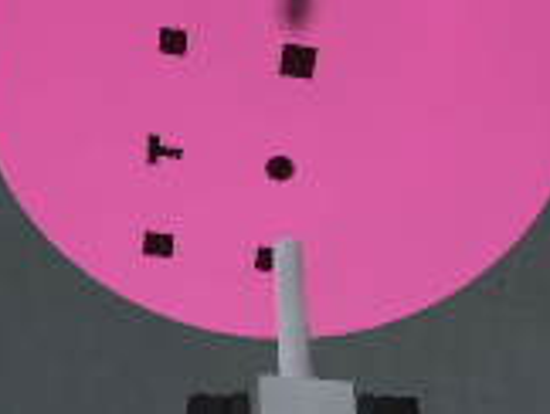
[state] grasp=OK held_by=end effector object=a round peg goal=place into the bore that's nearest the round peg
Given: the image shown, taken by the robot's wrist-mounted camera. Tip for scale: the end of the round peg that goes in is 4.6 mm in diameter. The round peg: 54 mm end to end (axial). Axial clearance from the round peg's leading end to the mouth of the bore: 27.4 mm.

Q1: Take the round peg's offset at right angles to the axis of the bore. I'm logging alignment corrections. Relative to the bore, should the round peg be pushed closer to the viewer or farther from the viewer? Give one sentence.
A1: It should be pushed farther from the viewer.

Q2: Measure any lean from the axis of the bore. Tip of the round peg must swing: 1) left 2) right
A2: 2

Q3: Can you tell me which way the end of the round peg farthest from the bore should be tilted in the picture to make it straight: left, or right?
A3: Left
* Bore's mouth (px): (280, 168)
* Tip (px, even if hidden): (287, 246)
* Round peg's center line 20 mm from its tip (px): (292, 329)
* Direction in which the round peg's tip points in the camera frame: [-0.06, -0.75, 0.66]
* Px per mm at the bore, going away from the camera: 4.8
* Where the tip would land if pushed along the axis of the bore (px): (289, 152)
